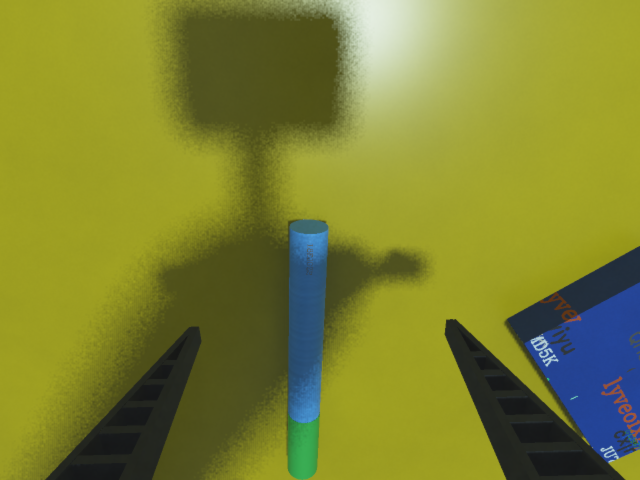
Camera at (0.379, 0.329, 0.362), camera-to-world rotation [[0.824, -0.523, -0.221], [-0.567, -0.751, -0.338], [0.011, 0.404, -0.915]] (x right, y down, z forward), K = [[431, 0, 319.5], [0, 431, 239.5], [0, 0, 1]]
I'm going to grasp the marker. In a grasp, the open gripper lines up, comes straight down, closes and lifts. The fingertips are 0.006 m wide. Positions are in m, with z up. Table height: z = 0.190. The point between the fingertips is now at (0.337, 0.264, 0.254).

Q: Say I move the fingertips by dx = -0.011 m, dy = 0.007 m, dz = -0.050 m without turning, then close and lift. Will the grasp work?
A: No
